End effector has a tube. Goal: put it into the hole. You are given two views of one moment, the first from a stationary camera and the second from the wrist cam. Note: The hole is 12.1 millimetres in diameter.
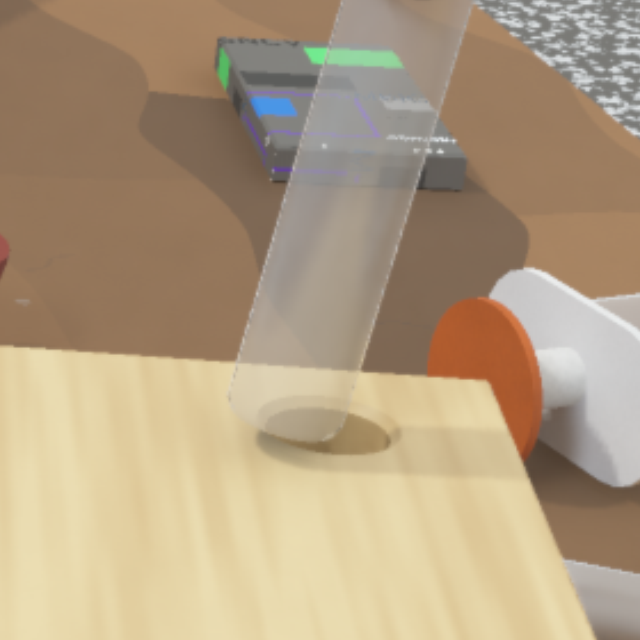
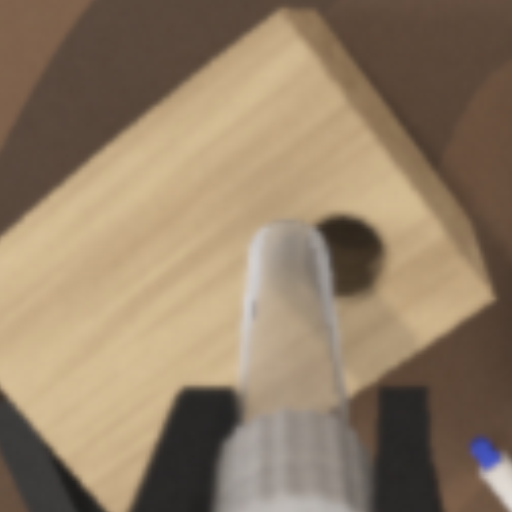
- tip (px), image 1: (282, 418)
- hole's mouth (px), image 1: (329, 424)
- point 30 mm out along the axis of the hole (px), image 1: (371, 129)
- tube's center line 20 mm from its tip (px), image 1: (341, 222)
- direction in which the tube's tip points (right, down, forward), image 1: [-0.22, 0.90, 0.37]
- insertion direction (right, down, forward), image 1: [-0.07, 0.91, 0.41]
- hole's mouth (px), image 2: (343, 258)
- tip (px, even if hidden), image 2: (288, 255)
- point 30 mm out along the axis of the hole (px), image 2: (328, 322)
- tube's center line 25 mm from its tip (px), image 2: (289, 326)
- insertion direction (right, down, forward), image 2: [0.01, -0.33, 0.94]
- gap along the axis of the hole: 2.7 mm
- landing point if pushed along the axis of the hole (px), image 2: (290, 250)
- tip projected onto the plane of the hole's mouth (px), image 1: (278, 444)
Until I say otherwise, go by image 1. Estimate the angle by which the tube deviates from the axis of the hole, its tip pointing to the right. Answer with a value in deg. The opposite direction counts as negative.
-8
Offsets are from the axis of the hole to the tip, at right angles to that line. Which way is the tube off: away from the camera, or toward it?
toward
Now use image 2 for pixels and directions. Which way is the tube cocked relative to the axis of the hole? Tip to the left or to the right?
left
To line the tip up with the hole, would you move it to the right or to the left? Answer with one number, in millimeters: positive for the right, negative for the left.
+7.6
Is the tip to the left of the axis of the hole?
yes
